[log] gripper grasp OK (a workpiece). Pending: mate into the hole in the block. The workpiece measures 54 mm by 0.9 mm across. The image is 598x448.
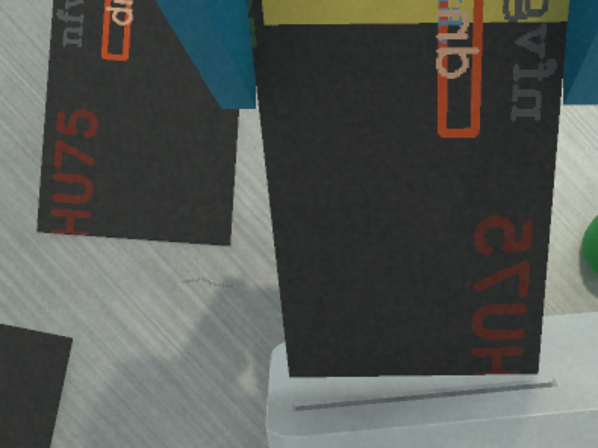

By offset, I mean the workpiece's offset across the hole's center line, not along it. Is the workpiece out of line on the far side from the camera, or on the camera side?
On the far side from the camera, 4.3 mm.
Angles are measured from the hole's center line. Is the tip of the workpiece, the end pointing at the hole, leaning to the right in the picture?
No
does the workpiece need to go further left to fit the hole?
no
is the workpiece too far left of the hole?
yes
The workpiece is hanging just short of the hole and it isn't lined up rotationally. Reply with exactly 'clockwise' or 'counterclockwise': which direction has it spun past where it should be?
clockwise
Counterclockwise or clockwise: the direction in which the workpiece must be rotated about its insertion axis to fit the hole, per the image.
counterclockwise
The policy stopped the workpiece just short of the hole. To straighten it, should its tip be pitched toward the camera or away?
Its tip should be pitched toward the camera.
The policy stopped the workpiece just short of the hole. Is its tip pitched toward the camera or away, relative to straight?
Its tip is pitched away from the camera.
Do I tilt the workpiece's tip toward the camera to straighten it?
Yes.
